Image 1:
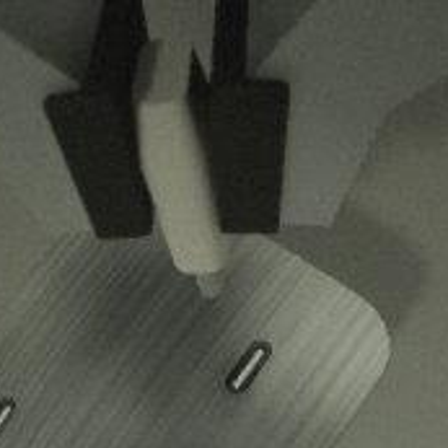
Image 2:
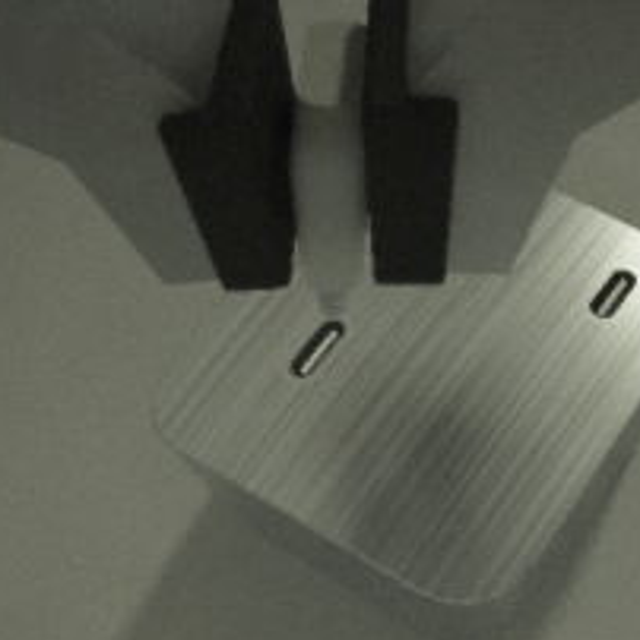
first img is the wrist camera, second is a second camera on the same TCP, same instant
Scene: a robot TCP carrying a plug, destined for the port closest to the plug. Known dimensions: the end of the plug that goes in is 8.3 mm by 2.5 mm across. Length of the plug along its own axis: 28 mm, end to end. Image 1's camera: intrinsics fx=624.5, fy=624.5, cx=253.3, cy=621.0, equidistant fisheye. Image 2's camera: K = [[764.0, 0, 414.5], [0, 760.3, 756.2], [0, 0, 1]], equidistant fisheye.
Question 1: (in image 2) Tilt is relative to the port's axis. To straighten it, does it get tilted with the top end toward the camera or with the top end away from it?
Top away
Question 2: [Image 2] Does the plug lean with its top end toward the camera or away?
toward
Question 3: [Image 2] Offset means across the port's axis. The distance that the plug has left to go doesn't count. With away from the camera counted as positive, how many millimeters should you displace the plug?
7 mm
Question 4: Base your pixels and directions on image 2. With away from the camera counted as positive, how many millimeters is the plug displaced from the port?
-7 mm
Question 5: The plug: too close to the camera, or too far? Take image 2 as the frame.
Too close
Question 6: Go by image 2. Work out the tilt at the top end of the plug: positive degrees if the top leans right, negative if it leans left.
+7.1°
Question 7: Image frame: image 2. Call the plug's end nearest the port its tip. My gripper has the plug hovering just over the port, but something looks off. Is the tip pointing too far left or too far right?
Too far left.
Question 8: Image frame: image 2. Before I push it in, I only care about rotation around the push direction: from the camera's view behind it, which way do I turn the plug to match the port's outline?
Clockwise
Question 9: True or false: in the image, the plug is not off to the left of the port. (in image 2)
True
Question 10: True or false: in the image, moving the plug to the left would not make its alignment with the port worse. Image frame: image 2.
True
